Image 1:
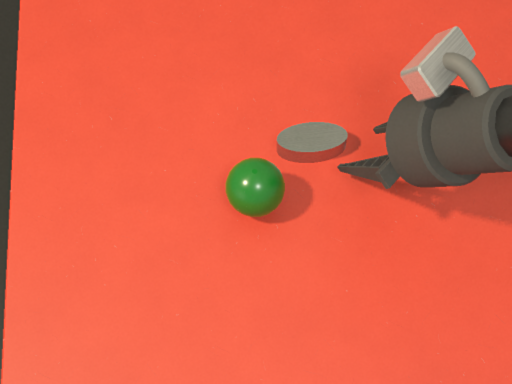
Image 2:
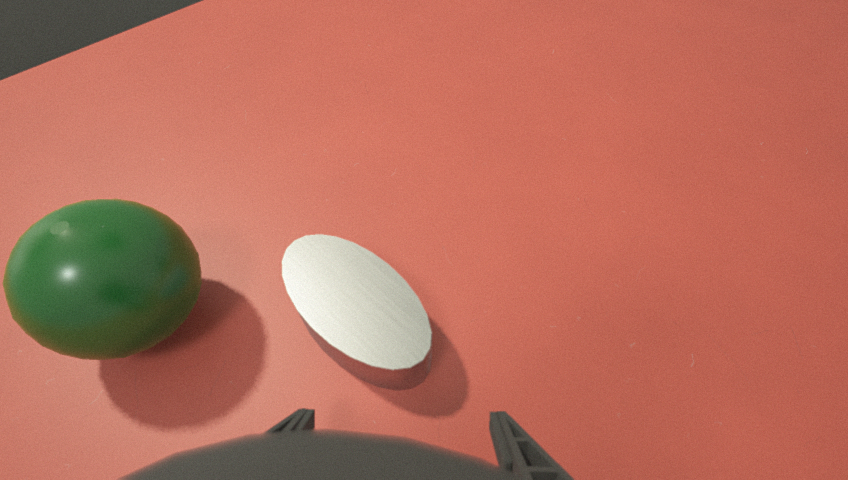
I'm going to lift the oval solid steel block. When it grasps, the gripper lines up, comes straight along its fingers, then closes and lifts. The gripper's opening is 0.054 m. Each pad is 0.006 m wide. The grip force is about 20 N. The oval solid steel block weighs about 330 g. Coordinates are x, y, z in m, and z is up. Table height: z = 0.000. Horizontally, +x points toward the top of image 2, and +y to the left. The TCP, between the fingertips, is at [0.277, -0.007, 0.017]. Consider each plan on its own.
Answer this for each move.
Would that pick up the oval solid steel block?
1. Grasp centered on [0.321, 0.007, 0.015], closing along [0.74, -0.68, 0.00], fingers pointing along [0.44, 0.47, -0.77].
Yes
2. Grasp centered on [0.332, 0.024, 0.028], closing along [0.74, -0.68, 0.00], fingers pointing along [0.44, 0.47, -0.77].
No
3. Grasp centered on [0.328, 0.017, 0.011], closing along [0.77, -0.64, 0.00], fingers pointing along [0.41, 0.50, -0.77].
Yes
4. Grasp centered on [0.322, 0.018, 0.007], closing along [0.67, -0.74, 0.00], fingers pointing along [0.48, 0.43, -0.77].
Yes
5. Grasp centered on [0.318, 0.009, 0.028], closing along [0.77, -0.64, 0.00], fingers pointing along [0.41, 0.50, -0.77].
No
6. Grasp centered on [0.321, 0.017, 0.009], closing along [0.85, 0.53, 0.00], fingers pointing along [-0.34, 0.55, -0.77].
No
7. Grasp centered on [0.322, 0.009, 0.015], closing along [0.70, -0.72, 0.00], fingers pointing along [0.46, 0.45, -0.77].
Yes
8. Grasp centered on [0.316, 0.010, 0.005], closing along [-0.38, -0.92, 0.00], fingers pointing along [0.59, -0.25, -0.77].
No
